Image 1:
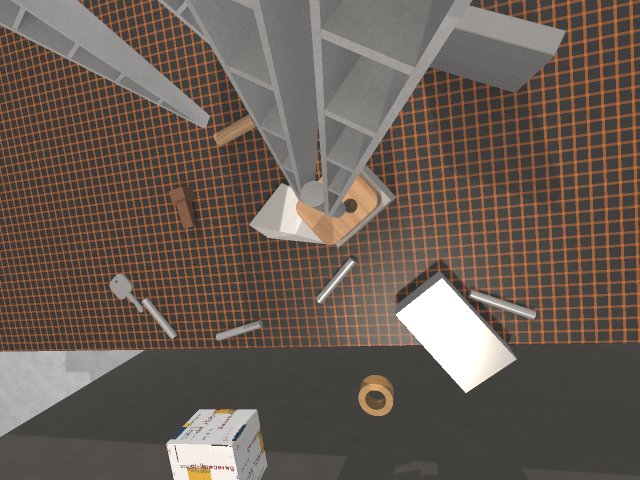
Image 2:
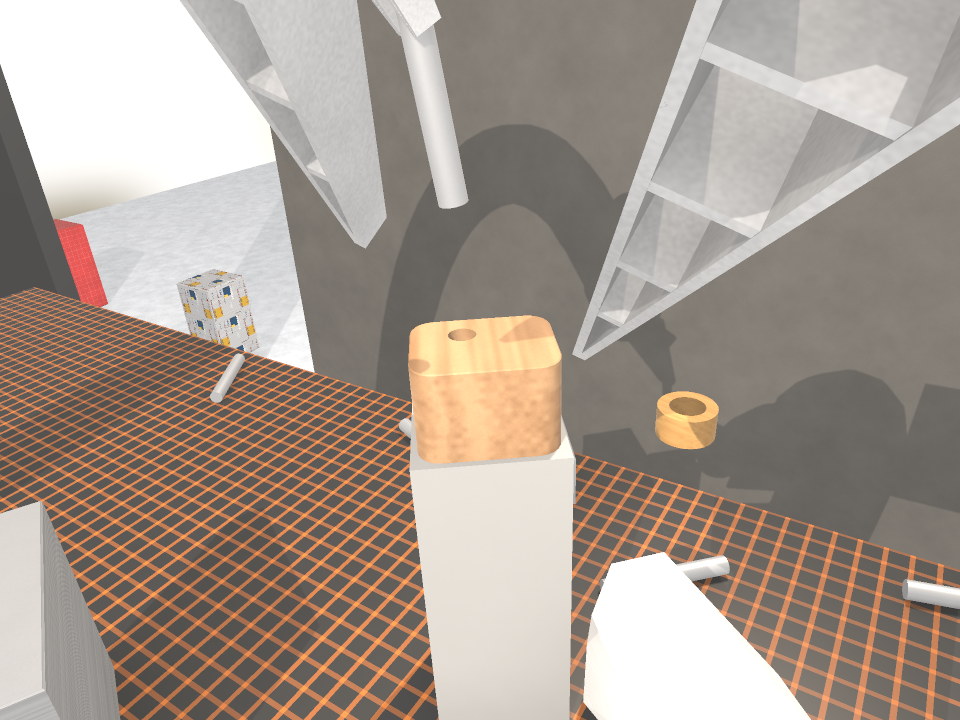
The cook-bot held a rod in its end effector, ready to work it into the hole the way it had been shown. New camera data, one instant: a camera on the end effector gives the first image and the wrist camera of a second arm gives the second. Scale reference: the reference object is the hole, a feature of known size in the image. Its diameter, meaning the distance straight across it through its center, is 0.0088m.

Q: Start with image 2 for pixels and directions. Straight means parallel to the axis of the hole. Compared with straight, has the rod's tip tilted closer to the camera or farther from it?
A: Farther from the camera.
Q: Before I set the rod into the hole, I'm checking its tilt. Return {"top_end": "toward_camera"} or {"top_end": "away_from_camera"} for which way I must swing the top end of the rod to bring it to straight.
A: {"top_end": "away_from_camera"}
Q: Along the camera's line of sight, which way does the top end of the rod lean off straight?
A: Toward the camera
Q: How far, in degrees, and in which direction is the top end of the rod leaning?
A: 8° to the left
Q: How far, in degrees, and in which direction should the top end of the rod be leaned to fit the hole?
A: 8° to the right
